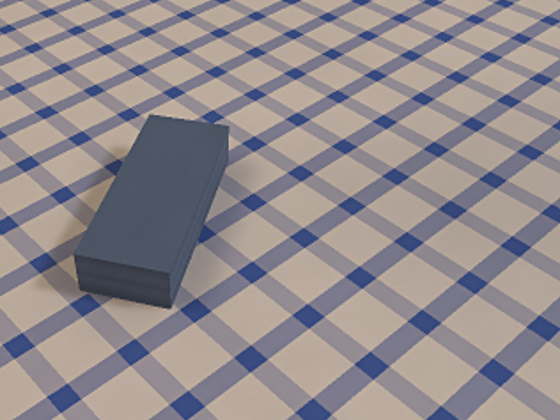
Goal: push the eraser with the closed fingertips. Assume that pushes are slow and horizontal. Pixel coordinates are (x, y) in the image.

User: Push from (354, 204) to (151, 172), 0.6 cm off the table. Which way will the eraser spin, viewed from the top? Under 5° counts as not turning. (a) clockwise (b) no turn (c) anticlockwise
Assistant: c
